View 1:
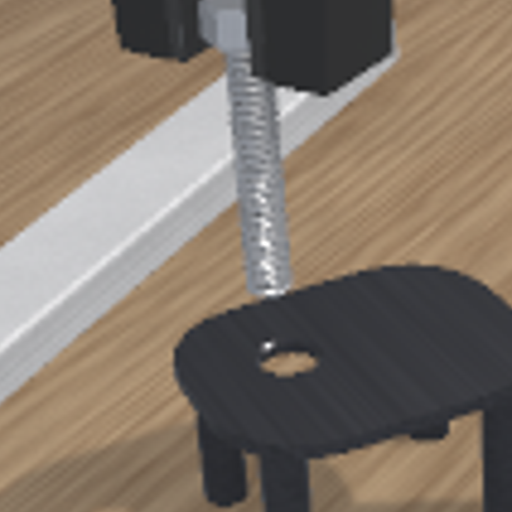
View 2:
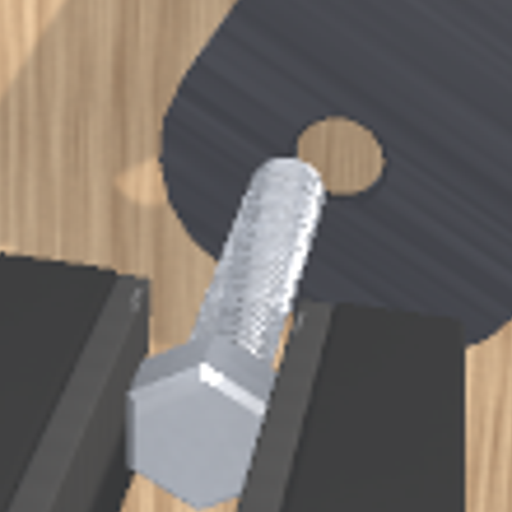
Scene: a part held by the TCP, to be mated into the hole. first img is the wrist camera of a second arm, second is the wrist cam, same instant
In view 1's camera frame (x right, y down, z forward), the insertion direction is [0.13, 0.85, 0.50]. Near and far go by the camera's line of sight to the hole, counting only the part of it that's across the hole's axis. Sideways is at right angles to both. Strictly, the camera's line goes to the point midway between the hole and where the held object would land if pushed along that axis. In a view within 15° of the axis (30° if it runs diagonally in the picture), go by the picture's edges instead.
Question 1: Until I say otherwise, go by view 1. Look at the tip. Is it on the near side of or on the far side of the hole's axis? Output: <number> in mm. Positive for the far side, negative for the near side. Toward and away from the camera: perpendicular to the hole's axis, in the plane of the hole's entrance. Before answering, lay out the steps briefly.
View 1: tip at (269, 286), hole at (288, 355)
View 2: tip at (287, 190), hole at (337, 162)
Let g be the gap along the axis, d the offset away from view 1's camera, and s the offset to the right in view 1
s ≈ -1.4 mm
In view 1 it looks 7.3 mm out along the axis: 0.85 g + 0.53 d = 7.3
In view 2 it looks 2.7 mm out along the axis: 0.41 g - 0.59 d - 0.7 s = 2.7
Solving: g = 7.3 mm, d = 2.1 mm
Answer: 2.1
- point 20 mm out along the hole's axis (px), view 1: (274, 186)
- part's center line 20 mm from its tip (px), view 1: (254, 113)
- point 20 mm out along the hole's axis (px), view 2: (296, 292)
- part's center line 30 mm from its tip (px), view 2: (207, 420)
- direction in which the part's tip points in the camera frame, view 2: [-0.02, -0.43, 0.90]
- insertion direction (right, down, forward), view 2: [-0.02, -0.43, 0.90]
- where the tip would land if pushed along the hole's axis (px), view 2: (303, 147)
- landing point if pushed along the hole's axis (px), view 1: (274, 345)
